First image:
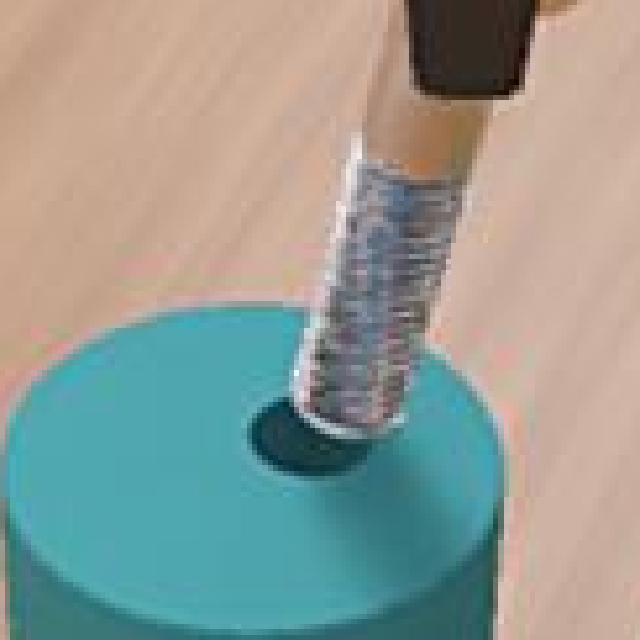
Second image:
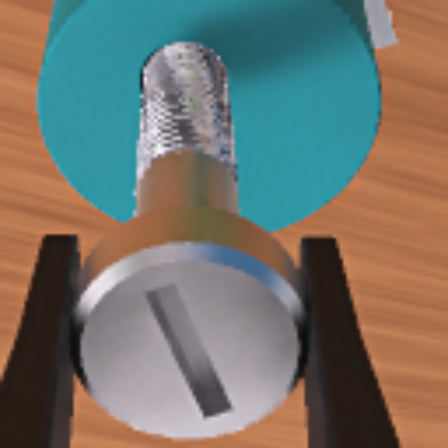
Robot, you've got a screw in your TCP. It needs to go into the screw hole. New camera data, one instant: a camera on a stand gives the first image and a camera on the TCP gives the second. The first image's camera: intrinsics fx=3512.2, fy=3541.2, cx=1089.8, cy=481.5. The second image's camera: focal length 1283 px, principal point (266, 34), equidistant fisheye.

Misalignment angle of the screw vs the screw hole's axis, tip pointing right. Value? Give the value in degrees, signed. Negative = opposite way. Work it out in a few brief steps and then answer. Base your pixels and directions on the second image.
Tip at (185, 78)
50 mm back along its center line: (188, 266)
If it were straight, that would be at (183, 334)
The difference has a component of 4.6 px right
At about 9.45 px/mm, that's 4.6 / 9.45 = 0.5 mm
Its rear end leans asin(0.5 / 50) = 1° that way, so its tip points left
Final answer: -1
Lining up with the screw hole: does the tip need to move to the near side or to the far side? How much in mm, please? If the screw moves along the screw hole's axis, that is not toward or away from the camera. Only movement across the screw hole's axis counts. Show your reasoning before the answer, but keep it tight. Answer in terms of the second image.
The second image: tip at (185, 78), screw hole at (184, 80)
The first image: tip at (346, 401), screw hole at (312, 435)
Let g be the gap along the axis, d the offset away from the second image's camera, and s the offset to the right in the second image
s ≈ 0.1 mm
In the second image it looks -0.2 mm out along the axis: 0.55 g + 0.83 d = -0.2
In the first image it looks 3.5 mm out along the axis: 0.75 g - 0.67 s = 3.5
Solving: g = 4.8 mm, d = -3.4 mm
Final answer: Far side, 3.4 mm
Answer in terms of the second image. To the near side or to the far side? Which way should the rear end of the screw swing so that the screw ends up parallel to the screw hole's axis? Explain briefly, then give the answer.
If it were straight, the screw would be seen about 33° from end-on
It's seen about 23° from end-on
Its rear end leans 33 - 23 = 10° to the near side, so its tip points to the far side
Final answer: Far side
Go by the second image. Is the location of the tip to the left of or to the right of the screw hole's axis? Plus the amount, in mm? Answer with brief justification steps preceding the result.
Tip at (185, 78), screw hole at (184, 80)
Gap along the axis ≈ 4.7 mm
Pushed straight in, it lands at (185, 60)
Its miss has a component of 0.6 px right
Scale that way ≈ 6.99 px/mm
Offset = 0.6 / 6.99 = 0.1 mm
Final answer: Right, 0.1 mm
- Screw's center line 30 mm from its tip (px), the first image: (409, 175)
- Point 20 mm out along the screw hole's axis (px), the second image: (183, 165)
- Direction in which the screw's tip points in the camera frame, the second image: [-0.06, -0.36, 0.93]
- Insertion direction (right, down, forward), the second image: [-0.04, -0.52, 0.85]
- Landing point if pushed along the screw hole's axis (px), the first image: (346, 436)
